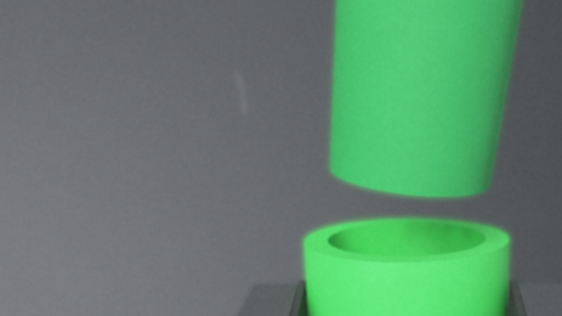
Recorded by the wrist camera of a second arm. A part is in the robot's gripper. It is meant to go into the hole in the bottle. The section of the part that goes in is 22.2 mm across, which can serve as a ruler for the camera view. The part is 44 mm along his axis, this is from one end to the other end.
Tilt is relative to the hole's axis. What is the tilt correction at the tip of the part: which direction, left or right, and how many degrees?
Right, 7°
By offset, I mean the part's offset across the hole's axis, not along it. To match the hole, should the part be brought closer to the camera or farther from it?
Farther
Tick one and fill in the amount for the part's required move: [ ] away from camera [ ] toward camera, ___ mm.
Away from camera, 9 mm
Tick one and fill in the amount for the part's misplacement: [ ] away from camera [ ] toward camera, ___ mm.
Toward camera, 9 mm
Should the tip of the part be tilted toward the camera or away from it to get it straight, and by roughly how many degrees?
Toward the camera, 5°
